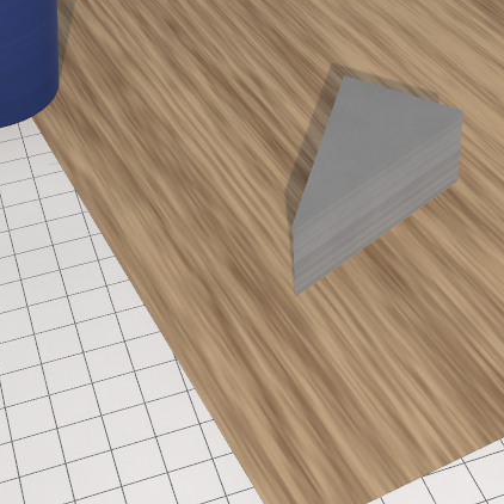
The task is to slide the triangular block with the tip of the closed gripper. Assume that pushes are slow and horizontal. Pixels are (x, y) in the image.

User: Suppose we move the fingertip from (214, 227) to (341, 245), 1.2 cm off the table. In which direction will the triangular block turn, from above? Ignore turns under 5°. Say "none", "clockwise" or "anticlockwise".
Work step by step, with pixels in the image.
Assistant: In the image, it goes mostly right.
The center of mass is at (368, 169). Projected to the push's height, it's at (368, 177).
The push's line passes below the center of mass.
Pushing right, below the center of mass, turns it counterclockwise.
Answer: anticlockwise
